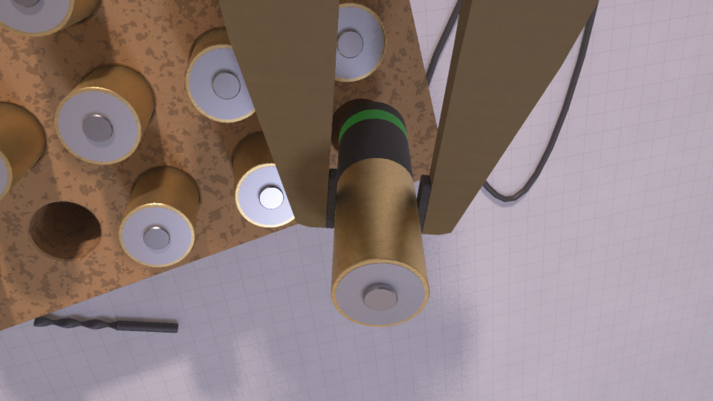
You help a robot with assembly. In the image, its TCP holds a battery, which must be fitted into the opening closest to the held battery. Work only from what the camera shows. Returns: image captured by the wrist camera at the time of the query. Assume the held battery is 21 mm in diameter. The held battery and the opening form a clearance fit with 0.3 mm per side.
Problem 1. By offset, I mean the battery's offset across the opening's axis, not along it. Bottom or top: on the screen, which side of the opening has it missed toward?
top
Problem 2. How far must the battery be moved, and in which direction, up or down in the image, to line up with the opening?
4.8 mm down
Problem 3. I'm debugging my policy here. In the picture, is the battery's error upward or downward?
Upward
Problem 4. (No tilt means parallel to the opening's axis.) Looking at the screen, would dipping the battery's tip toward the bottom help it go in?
Yes
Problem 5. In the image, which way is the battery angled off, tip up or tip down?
Tip up
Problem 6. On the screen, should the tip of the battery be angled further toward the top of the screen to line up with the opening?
No
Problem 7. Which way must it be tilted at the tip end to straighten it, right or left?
left
